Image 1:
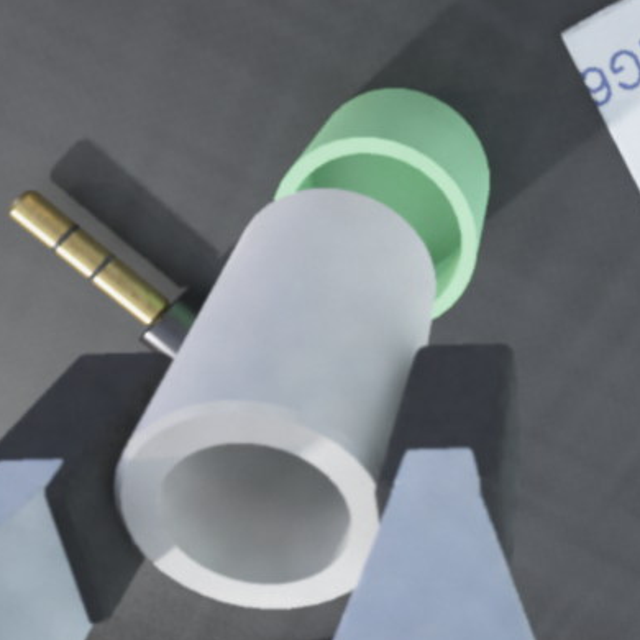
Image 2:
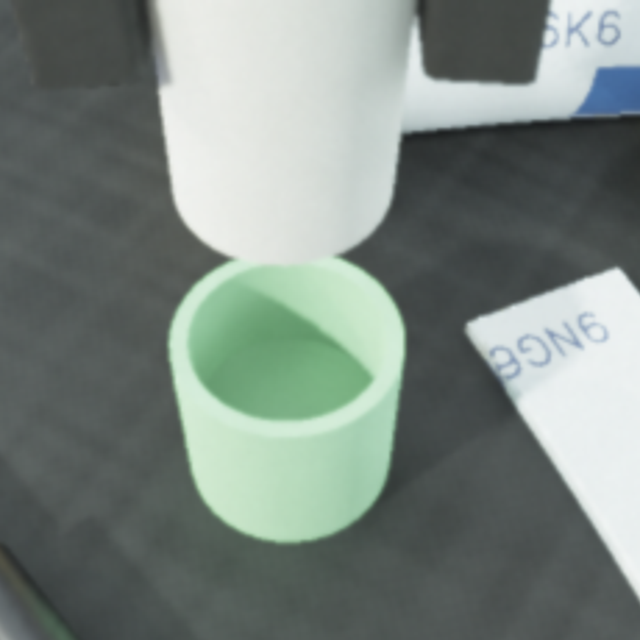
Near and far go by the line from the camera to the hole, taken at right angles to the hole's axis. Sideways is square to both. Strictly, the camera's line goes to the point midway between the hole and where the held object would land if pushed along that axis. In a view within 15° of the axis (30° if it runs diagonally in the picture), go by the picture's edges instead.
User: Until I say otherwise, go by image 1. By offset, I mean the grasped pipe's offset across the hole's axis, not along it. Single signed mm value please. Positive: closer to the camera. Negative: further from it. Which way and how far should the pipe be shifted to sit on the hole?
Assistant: -3.7

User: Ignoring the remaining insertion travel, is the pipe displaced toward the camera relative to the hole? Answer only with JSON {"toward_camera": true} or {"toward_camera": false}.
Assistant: {"toward_camera": true}

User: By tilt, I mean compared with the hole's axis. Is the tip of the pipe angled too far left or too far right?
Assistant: Too far left

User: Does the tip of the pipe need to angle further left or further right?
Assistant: Further right

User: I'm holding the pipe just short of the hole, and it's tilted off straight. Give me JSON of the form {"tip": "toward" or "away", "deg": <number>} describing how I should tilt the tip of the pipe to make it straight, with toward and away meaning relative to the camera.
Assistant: {"tip": "away", "deg": 4}

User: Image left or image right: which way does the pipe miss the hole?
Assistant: Image left

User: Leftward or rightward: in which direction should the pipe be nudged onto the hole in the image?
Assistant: Rightward
